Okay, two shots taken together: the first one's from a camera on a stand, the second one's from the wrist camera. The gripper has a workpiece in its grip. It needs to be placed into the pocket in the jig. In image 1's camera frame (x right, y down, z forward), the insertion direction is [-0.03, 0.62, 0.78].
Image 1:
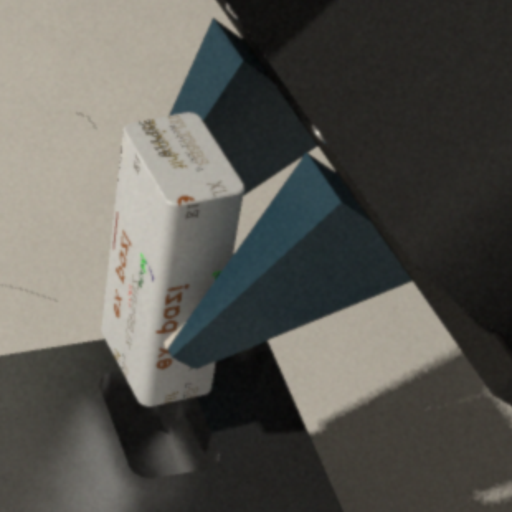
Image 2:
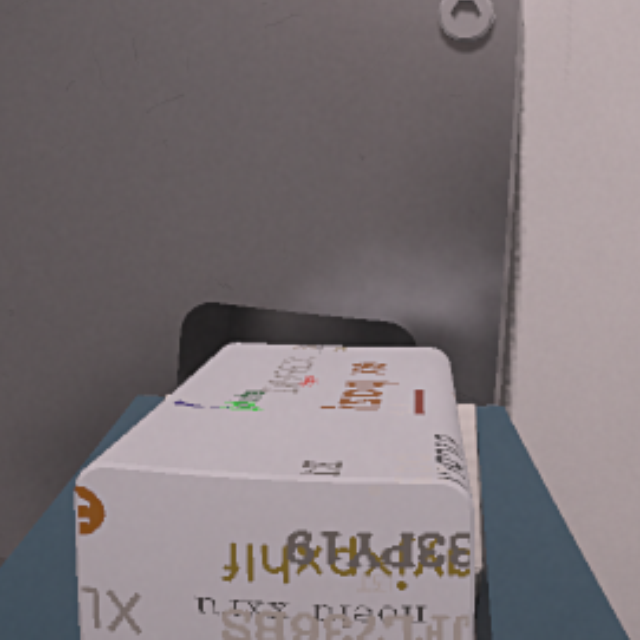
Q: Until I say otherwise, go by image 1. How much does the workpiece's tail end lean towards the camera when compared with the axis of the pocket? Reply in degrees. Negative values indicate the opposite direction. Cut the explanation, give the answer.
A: -5
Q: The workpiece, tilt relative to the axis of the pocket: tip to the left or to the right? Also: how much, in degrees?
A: 2° right
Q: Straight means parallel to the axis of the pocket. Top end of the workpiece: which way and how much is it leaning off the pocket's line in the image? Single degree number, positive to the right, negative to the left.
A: -2°
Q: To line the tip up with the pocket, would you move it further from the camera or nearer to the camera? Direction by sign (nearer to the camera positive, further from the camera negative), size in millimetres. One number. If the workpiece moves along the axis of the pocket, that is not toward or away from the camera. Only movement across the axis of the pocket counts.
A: 5
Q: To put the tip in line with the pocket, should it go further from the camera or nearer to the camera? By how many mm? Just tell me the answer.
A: 5 mm nearer
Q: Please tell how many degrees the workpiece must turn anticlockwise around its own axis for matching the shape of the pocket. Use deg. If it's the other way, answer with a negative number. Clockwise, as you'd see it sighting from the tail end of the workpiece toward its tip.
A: -4
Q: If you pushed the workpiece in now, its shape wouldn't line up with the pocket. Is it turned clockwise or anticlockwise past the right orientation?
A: It's turned anticlockwise past it.
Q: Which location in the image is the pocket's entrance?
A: [158, 419]
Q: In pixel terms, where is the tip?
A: [155, 359]
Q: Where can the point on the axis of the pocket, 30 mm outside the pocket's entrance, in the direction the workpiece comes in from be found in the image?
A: [180, 313]
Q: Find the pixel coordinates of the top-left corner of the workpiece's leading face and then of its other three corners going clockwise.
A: [98, 326], [167, 311], [214, 393], [142, 409]
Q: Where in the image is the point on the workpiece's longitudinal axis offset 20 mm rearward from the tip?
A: [166, 279]
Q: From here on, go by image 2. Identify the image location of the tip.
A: [333, 415]
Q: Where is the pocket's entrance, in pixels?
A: [293, 390]
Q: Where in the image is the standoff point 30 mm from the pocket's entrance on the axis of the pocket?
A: [217, 455]
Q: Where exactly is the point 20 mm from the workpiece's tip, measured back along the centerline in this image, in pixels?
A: [314, 467]
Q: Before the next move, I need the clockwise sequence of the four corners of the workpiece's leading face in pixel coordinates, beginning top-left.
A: [217, 341], [450, 346], [450, 484], [218, 477]
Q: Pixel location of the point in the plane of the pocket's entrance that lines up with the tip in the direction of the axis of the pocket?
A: [350, 395]
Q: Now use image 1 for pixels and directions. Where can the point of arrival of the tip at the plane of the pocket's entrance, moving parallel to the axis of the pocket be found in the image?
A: [148, 394]
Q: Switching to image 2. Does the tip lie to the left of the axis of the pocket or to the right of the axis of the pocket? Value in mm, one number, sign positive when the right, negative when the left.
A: 6
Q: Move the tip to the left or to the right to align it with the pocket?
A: Left
